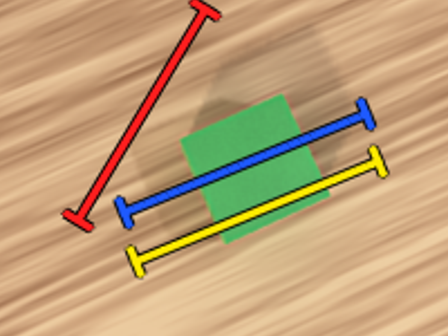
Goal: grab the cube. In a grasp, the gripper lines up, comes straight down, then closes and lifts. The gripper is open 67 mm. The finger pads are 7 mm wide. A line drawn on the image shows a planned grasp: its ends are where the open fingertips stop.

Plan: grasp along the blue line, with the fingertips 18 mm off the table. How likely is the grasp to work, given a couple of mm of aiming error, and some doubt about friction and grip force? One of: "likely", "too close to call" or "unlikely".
likely
